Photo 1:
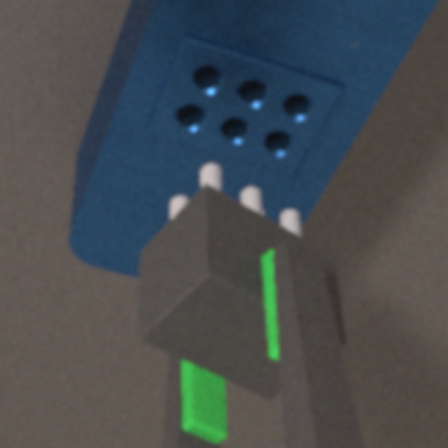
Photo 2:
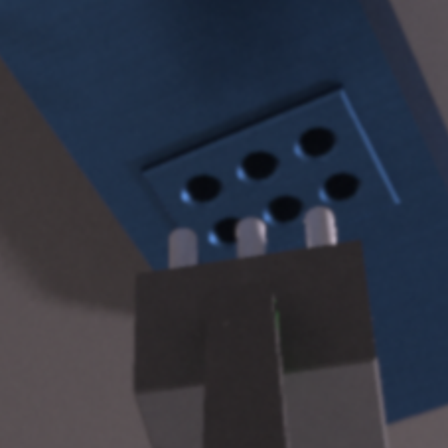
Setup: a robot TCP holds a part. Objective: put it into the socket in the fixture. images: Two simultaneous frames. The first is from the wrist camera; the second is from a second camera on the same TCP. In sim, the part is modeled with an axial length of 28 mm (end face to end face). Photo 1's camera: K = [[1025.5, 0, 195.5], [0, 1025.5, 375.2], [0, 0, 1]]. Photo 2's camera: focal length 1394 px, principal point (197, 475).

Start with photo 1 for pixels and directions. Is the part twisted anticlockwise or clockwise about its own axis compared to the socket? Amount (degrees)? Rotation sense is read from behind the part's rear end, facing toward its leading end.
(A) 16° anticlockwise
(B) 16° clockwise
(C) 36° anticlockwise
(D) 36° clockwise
B
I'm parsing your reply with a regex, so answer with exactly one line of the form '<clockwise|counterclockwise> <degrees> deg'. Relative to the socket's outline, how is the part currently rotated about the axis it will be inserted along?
clockwise 16 deg
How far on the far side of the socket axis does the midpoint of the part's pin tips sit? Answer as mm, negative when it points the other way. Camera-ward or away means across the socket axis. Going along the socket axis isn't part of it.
6
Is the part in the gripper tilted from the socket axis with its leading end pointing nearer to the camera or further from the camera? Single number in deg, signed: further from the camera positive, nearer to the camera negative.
0
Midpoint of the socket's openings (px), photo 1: (243, 112)
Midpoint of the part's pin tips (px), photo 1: (235, 210)
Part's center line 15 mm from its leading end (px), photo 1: (239, 277)
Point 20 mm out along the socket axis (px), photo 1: (248, 191)
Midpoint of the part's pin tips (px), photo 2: (255, 254)
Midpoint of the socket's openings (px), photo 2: (272, 190)
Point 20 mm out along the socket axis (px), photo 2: (279, 297)
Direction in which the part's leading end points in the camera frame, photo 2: [-0.01, -0.77, 0.64]
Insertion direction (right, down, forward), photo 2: [-0.01, -0.78, 0.63]
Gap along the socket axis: 18 mm
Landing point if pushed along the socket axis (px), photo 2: (250, 158)
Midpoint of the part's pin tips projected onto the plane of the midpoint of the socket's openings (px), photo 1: (231, 139)
